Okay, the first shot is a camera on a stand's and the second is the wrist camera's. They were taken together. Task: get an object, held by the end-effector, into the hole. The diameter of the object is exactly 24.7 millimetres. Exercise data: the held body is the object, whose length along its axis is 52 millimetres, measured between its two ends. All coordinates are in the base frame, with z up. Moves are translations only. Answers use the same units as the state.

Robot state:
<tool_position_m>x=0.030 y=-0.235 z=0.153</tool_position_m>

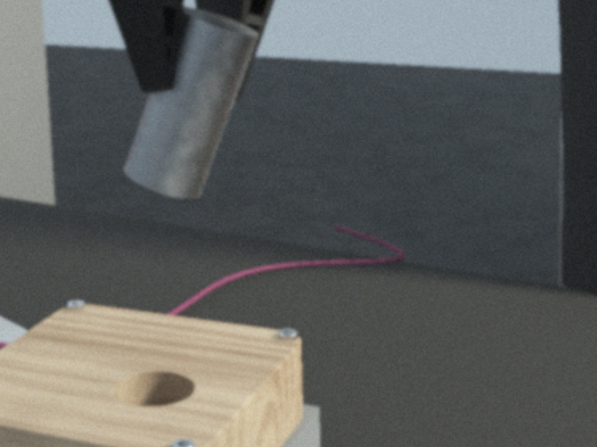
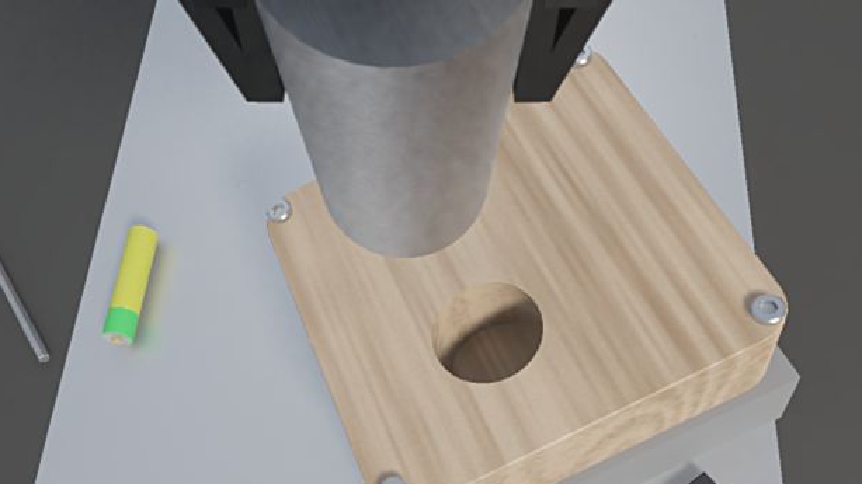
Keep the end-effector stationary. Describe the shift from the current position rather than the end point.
x=0.000 y=0.000 z=0.000
